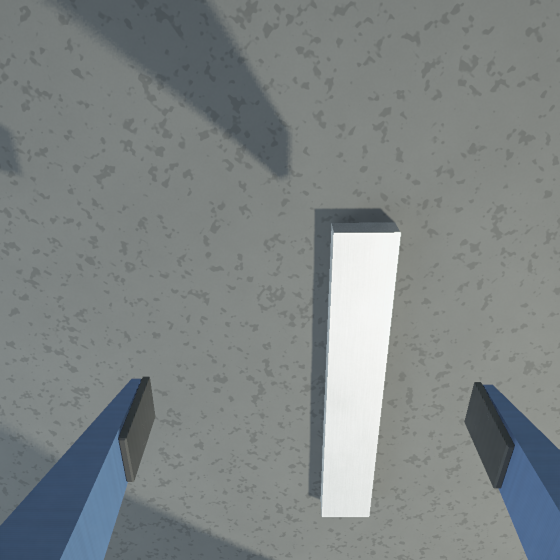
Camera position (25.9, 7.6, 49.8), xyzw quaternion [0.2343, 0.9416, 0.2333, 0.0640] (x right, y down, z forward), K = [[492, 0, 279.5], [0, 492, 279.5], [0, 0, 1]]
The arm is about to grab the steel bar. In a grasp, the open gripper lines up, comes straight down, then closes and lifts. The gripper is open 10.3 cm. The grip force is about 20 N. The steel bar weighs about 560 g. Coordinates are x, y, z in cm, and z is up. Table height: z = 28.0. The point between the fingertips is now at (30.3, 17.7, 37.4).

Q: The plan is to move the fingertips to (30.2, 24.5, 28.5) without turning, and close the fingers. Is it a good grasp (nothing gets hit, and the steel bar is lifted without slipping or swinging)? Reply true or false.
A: true
